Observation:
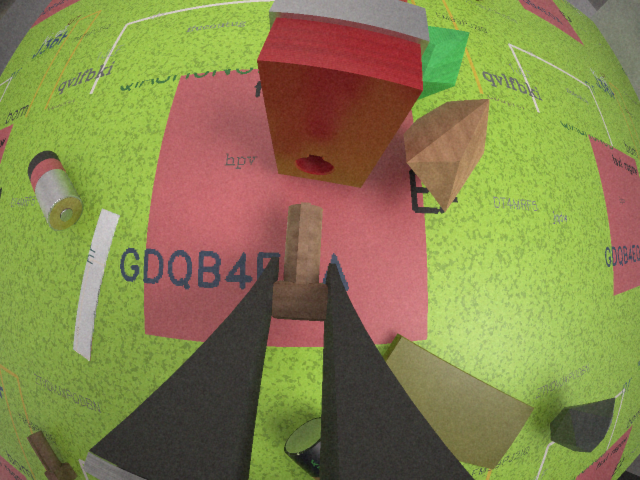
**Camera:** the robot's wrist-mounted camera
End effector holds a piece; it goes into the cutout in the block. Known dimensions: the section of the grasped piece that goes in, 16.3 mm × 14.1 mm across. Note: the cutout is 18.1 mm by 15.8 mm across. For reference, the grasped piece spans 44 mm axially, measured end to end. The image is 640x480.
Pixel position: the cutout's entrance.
[314, 166]
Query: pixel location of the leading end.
[305, 208]
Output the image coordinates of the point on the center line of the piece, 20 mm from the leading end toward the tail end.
[302, 257]
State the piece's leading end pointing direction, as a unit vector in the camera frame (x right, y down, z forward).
[0.05, -0.98, 0.17]
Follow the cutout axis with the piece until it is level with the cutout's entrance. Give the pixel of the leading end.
[312, 168]
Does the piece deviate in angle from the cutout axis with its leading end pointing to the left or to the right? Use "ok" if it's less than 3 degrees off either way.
left
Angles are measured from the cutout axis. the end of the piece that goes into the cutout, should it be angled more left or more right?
right
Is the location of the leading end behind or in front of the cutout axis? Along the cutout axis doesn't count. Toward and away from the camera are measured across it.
behind
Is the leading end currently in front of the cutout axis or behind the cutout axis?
behind
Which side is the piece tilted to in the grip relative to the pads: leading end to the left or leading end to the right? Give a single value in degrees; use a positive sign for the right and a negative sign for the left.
-3
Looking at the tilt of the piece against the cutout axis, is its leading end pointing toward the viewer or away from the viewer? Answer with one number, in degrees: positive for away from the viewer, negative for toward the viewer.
0
